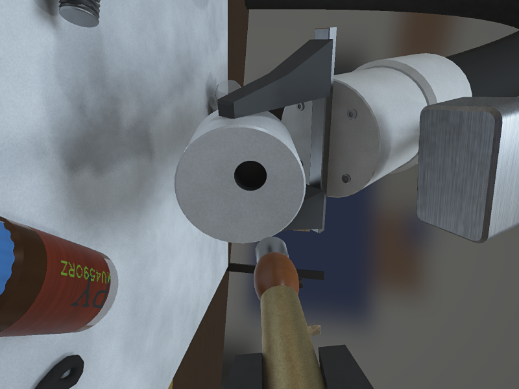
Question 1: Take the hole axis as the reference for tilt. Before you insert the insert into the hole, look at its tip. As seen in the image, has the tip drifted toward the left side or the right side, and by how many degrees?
The left side, 2.3 degrees

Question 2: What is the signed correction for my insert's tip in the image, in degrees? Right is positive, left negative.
2.3°

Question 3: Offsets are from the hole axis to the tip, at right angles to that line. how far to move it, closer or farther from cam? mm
closer, 20.0 mm

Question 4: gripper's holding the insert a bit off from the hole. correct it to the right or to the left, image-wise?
to the left
